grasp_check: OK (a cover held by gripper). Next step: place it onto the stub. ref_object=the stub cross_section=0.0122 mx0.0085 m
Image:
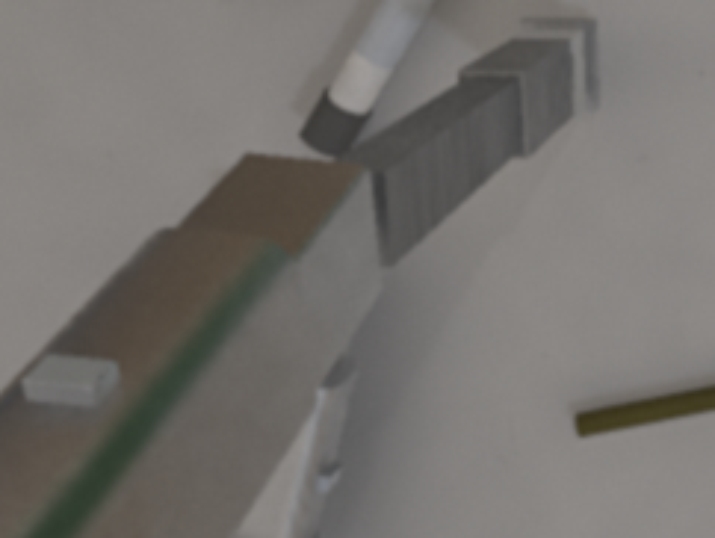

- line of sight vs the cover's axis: 42 degrees
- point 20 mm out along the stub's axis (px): (275, 278)
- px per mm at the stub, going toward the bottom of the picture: 7.8
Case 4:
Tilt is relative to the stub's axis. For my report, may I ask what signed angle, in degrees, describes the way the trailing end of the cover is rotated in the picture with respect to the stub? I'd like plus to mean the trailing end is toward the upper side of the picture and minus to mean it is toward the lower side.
-16°
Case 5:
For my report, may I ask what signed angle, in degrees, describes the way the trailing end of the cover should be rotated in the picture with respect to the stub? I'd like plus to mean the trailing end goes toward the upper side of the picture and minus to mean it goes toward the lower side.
+16°
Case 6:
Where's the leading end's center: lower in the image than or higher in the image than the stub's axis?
higher
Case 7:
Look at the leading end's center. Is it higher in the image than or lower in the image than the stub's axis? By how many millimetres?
2.9 mm higher
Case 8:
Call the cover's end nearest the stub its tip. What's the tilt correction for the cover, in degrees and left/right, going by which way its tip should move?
2° left
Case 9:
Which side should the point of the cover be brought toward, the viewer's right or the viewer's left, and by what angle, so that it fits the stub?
The viewer's left, 2°
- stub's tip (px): (353, 220)
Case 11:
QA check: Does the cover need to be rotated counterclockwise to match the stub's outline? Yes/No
Yes
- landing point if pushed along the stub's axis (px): (352, 197)
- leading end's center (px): (315, 223)
